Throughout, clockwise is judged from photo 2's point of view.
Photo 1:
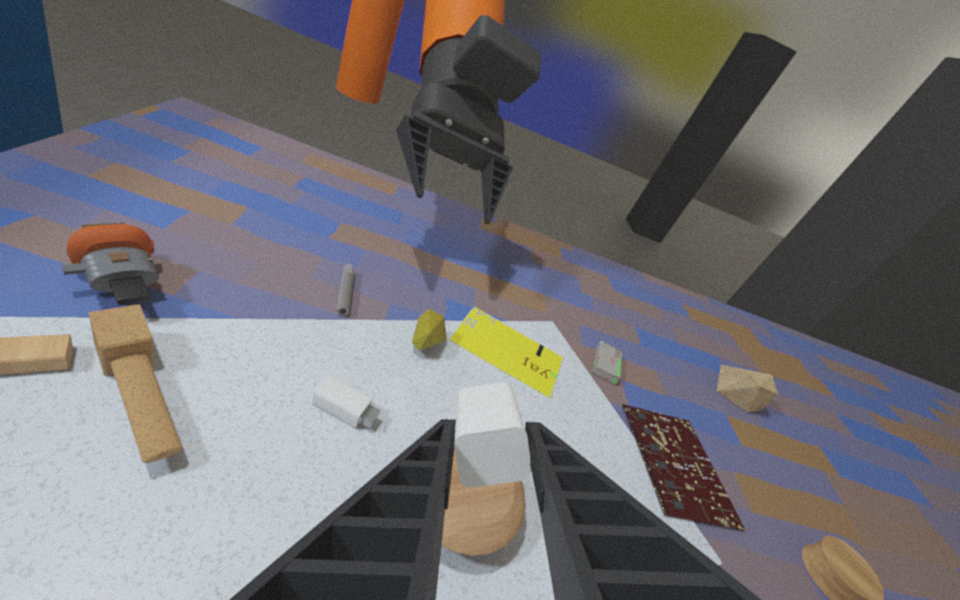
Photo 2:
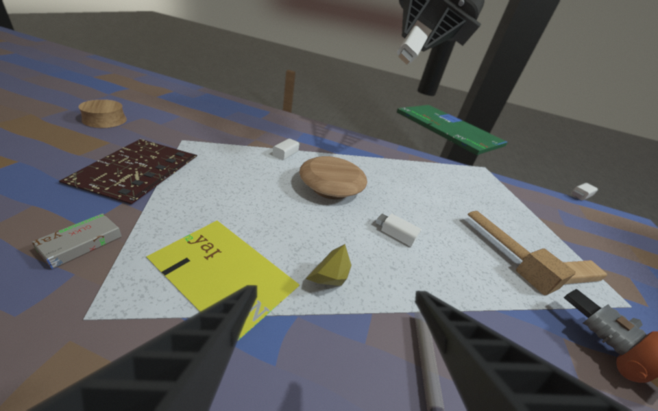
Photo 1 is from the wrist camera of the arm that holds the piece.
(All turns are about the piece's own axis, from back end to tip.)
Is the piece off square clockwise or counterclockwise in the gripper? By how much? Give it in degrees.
Clockwise, 10 deg
